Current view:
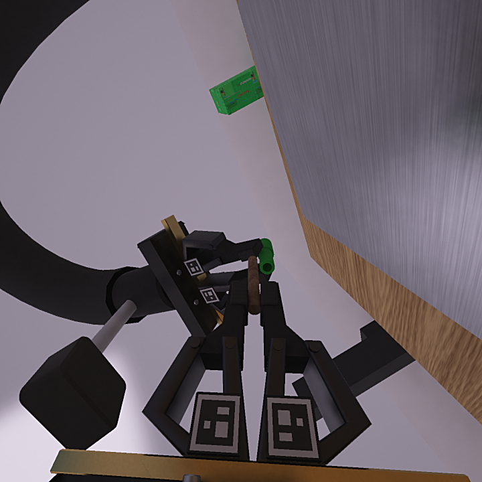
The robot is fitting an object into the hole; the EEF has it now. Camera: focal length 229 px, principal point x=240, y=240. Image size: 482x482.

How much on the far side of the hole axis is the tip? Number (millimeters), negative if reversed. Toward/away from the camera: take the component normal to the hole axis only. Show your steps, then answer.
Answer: Tip at x=252, y=259, hole at x=267, y=267
Gap along the axis ≈ 9.1 mm
Pushed straight in, it lands at x=252, y=255
Its miss has a component of 12.6 px toward the camera
Scale that way ≈ 1.2 px/mm
Offset = 12.6 / 1.2 = 10.5 mm
Final answer: -10.5
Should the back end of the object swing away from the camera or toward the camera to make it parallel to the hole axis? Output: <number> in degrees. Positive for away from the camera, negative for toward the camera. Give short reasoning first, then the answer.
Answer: If it were straight, the object would be seen about 22° from end-on
It's seen about 28° from end-on
Its back end leans 28 - 22 = 6° away from the camera, so its tip points toward the camera
Final answer: -6
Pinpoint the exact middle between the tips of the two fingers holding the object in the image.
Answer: x=254, y=293
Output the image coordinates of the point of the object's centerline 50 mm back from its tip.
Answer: x=254, y=304
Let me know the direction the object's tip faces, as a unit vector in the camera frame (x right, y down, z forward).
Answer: [0.03, -0.39, 0.92]
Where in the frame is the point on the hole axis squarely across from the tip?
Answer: x=267, y=272
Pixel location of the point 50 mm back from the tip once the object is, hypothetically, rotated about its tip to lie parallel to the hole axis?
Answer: x=251, y=295
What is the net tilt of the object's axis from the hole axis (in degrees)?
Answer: 6°
